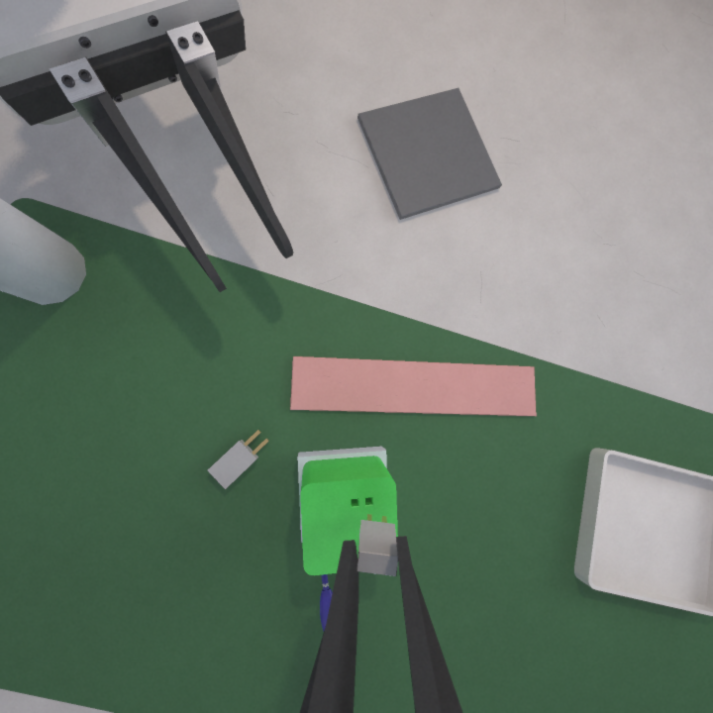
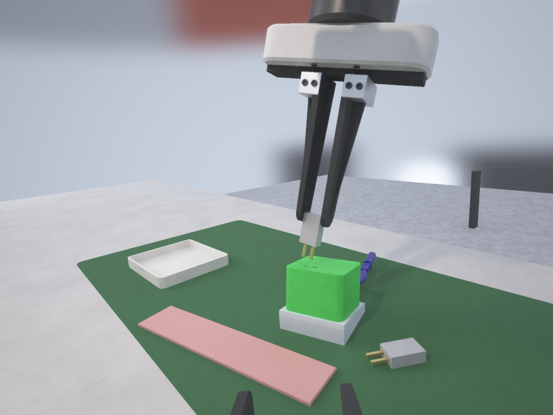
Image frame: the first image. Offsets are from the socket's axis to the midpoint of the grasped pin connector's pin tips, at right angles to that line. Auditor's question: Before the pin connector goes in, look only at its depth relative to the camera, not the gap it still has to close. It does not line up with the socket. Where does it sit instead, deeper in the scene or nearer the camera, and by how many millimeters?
Deeper in the scene, 8 mm
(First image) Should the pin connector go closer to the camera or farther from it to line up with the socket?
Closer
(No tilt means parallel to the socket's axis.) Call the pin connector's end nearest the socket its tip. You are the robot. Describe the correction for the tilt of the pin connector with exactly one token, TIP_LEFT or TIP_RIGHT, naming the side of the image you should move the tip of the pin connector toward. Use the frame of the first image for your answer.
TIP_LEFT
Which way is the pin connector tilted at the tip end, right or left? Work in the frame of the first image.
Right
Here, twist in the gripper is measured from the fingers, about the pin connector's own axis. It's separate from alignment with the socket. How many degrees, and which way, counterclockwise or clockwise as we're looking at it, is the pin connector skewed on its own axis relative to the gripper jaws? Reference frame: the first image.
12 degrees clockwise
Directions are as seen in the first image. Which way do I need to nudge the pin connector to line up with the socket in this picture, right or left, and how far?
Left, 5 mm
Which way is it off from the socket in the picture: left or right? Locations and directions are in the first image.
Right
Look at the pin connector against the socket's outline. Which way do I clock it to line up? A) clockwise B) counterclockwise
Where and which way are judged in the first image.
B
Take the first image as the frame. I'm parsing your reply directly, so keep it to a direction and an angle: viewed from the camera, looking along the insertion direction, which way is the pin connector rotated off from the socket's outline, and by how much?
clockwise 8°
